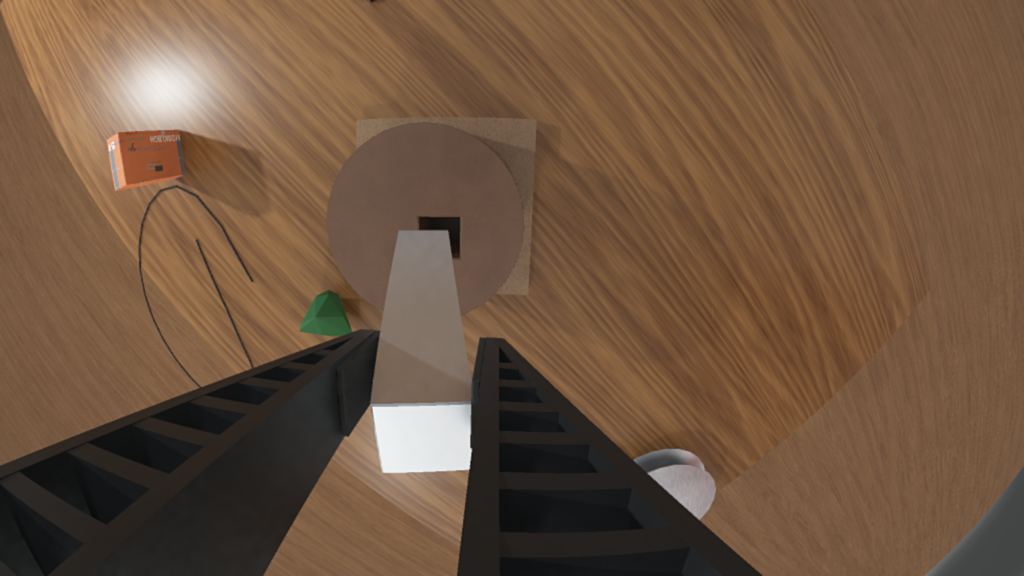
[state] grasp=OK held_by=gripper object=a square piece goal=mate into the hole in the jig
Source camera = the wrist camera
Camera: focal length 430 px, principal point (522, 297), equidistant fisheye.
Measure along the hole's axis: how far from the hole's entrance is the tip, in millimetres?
Can't tell exactly when looking along the axis: roughly 21 to 44 mm. A look from the side would settle it.
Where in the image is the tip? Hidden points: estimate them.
(423, 253)
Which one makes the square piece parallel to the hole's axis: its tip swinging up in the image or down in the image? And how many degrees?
down, 7.9°
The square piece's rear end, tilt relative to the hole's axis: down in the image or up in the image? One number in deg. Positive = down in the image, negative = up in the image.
+7.9
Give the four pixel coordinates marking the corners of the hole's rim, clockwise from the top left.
(418, 216), (460, 217), (459, 258), (418, 257)
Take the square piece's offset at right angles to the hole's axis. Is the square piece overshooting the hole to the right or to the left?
left
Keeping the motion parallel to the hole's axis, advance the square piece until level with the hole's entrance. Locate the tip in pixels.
(435, 237)
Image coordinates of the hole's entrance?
(439, 237)
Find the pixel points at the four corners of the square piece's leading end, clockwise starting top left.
(399, 231), (446, 231), (446, 274), (400, 274)
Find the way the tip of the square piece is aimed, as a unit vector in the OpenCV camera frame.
[-0.20, -0.45, 0.87]
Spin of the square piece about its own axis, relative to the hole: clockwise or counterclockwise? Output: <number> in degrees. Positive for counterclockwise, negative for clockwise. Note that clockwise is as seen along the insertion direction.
-1.7
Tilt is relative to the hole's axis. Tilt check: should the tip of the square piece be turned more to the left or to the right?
right
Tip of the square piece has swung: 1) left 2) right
1
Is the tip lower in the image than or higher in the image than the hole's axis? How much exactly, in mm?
0 mm
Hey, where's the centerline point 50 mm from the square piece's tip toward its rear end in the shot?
(422, 307)
